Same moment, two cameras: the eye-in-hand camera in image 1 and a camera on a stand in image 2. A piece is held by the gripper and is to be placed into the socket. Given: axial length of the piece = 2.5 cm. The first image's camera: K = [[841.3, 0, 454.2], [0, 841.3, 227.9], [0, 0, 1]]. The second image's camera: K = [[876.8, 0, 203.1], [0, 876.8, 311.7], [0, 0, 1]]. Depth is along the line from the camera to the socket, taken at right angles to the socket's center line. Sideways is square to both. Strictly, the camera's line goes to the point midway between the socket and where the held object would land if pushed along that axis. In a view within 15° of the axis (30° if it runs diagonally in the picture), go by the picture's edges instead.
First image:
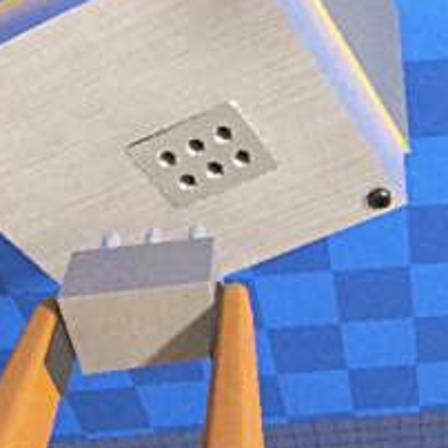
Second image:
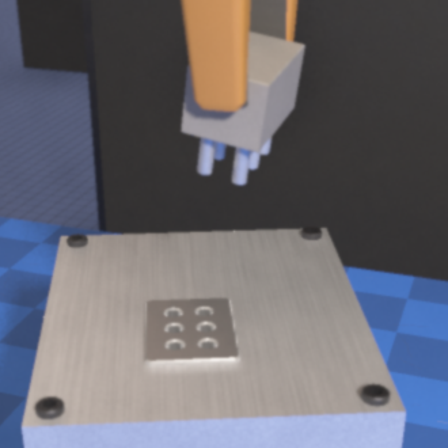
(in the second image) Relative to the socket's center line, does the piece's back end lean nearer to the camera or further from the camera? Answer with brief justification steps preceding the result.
If it were straight, the piece would be seen about 70° from end-on
It's seen about 62° from end-on
Its back end leans 70 - 62 = 8° nearer to the camera, so its leading end points further from the camera
Answer: nearer
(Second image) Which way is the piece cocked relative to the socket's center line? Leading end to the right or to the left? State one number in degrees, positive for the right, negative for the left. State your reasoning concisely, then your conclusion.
Leading end at (234, 160)
20 mm back along its center line: (245, 75)
If it were straight, that would be at (235, 70)
The difference has a component of 10.5 px to the right
At about 4.76 px/mm, that's 10.5 / 4.76 = 2.2 mm
Its back end leans asin(2.2 / 20) = 6° that way, so its leading end points to the left
Answer: -6
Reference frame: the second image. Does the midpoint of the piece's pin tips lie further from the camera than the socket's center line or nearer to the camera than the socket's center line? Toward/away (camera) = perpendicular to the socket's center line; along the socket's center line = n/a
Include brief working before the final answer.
The second image: leading end at (234, 160), socket at (190, 327)
The first image: leading end at (158, 251), socket at (205, 158)
Let g be the gap along the axis, d the offset away from the second image's camera, and s the offset to the right in the second image
s ≈ 10.6 mm
In the second image it looks 37.0 mm out along the axis: 0.86 g + 0.51 d - 0.01 s = 37.0
In the first image it looks -4.9 mm across the axis (right is positive): -0.76 d - 0.64 s = -4.9
Solving: g = 44.6 mm, d = -2.5 mm
Answer: nearer
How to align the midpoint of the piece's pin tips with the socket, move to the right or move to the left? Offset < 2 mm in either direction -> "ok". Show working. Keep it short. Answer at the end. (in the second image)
Leading end at (234, 160), socket at (190, 327)
Gap along the axis ≈ 44.5 mm
Pushed straight in, it lands at (232, 332)
Its miss has a component of 42.4 px to the right
Scale that way ≈ 4.02 px/mm
Offset = 42.4 / 4.02 = 10.5 mm
Answer: left
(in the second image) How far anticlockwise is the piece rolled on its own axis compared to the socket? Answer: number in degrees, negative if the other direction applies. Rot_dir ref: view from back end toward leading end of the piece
-24
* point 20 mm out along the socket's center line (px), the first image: (193, 211)
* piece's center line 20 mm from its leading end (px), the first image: (147, 313)
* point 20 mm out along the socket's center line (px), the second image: (188, 255)
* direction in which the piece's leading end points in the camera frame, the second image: [-0.10, 0.79, 0.61]
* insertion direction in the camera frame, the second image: [0.01, 0.87, 0.49]
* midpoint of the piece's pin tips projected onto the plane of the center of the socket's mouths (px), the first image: (190, 122)
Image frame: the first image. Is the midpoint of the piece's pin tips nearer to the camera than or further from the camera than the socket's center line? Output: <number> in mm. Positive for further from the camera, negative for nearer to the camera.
-9.6
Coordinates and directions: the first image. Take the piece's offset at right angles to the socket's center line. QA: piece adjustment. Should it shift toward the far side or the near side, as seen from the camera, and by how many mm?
Far side, 9.6 mm
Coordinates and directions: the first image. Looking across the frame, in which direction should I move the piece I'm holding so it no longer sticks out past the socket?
To the right.
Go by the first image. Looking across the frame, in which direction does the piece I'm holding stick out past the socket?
To the left.
